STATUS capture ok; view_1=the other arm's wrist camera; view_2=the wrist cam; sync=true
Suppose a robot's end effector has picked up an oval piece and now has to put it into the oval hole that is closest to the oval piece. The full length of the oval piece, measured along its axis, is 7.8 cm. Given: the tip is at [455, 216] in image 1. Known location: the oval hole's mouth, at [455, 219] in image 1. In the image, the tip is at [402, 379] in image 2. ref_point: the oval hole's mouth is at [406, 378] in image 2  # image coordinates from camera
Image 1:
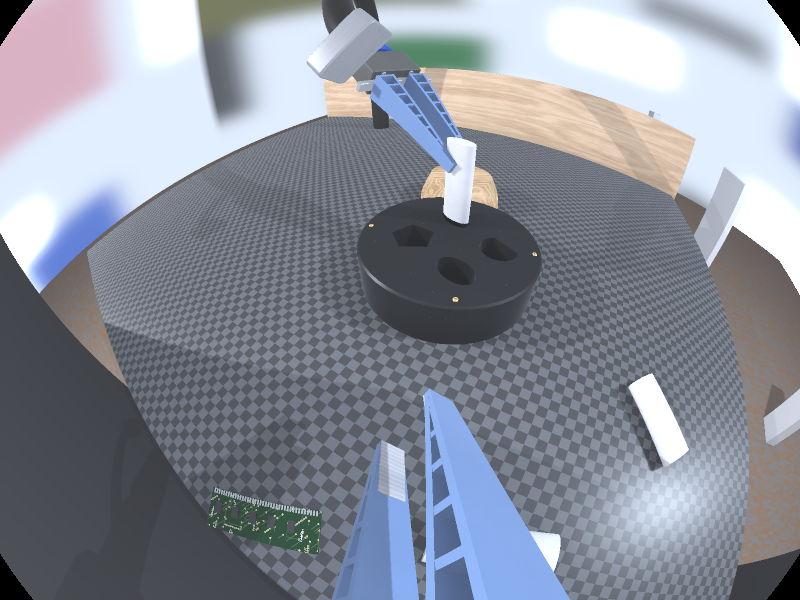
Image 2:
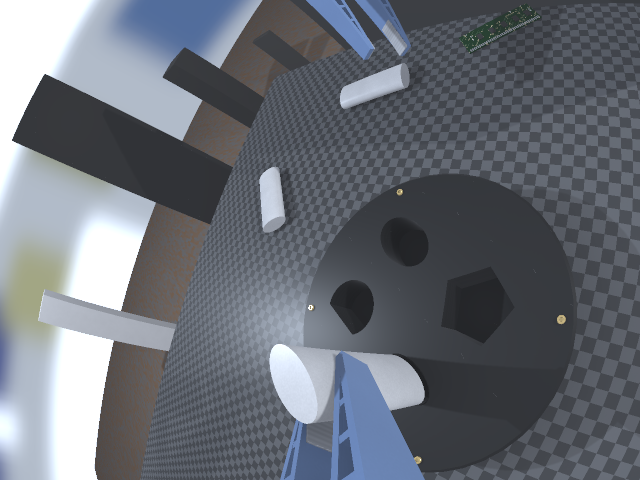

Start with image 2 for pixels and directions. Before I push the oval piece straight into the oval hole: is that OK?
Yes. It's lined up and straight, so guide it straight in.
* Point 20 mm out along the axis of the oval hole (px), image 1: [456, 202]
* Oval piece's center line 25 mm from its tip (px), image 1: [457, 194]
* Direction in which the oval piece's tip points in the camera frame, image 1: [0.03, 0.69, 0.72]
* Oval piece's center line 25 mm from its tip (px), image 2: [377, 380]
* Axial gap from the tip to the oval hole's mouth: 4.2 mm
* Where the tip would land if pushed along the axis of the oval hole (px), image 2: [406, 379]
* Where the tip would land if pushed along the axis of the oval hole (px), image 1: [455, 219]
